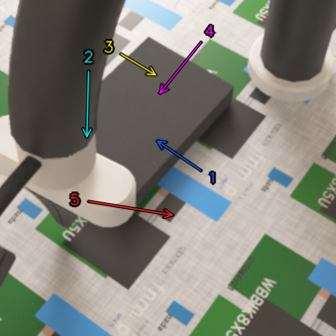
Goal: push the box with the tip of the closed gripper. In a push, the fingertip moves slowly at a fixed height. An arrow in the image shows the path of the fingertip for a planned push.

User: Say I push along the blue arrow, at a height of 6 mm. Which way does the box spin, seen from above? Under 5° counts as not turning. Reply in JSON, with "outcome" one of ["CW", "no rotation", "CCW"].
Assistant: {"outcome": "no rotation"}
